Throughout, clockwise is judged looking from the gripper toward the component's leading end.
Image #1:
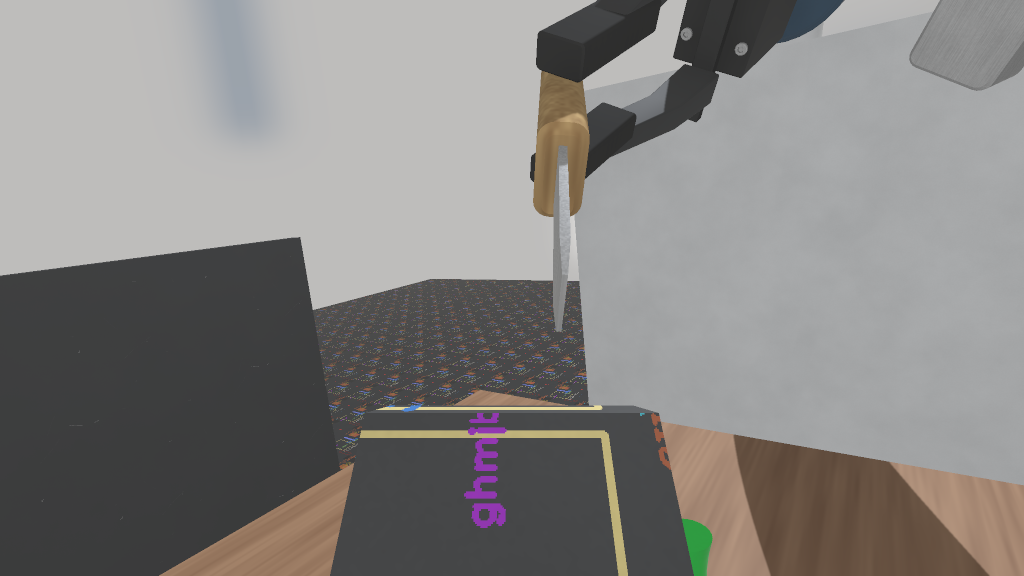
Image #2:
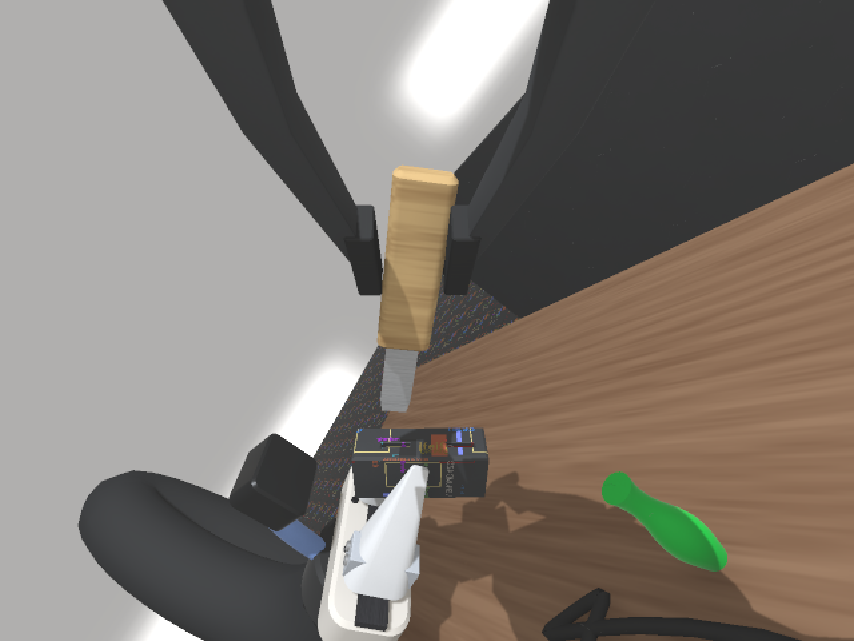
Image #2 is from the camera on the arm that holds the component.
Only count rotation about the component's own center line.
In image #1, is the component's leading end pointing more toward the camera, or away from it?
toward
